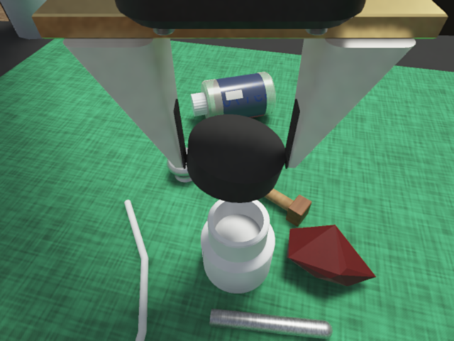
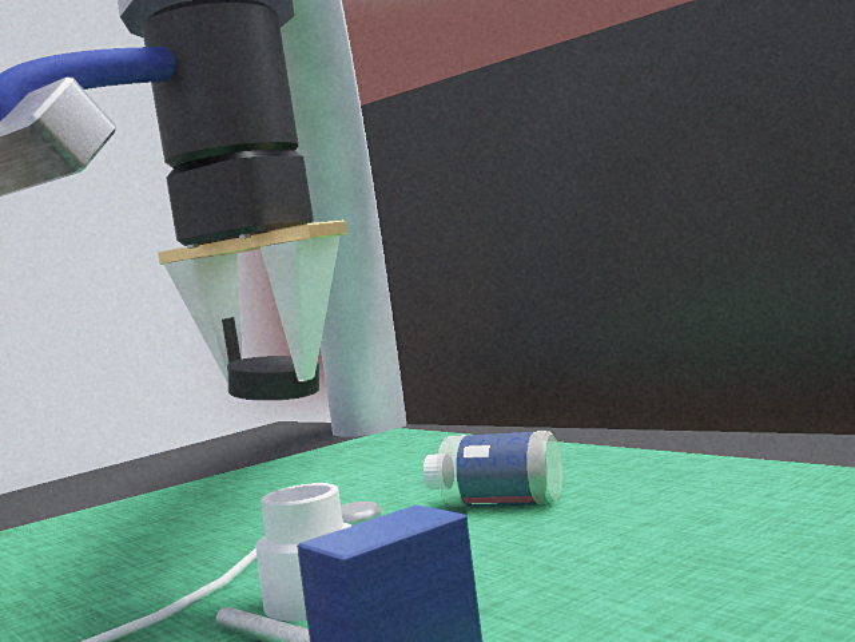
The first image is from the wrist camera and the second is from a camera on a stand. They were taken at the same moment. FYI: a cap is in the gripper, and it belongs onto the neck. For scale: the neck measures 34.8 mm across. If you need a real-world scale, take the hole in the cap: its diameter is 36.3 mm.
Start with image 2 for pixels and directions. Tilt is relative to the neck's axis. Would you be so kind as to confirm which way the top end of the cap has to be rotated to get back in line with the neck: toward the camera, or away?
Away

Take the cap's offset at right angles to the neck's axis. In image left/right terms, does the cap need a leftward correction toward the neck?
No

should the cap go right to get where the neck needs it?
yes

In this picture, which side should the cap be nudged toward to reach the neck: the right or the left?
It should be nudged toward the right.

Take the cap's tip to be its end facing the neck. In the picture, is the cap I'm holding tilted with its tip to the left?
Yes

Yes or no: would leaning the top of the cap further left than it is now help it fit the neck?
yes
